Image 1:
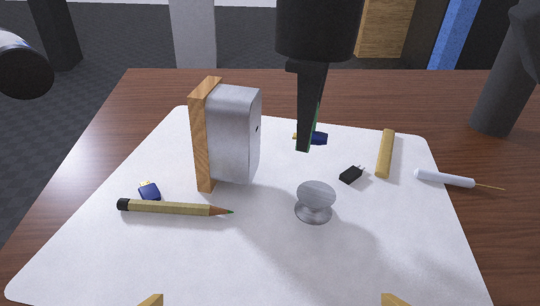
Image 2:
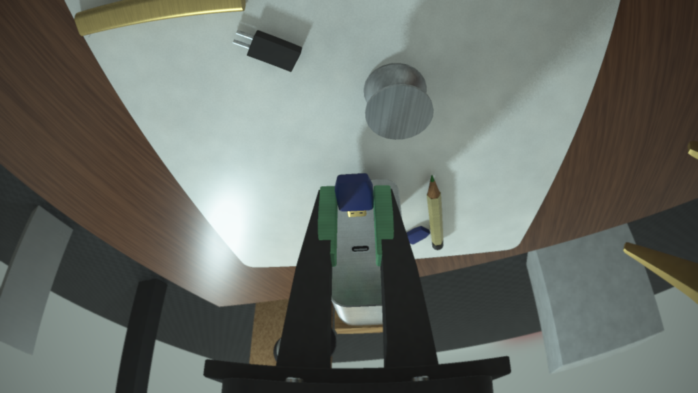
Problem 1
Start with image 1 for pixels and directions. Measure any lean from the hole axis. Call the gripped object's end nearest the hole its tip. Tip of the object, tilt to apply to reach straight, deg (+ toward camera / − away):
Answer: 3°

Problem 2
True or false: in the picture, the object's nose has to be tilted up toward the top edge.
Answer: True

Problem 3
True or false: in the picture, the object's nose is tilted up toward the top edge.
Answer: False

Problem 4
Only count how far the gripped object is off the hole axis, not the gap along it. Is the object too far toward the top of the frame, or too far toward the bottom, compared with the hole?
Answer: Too far toward the bottom
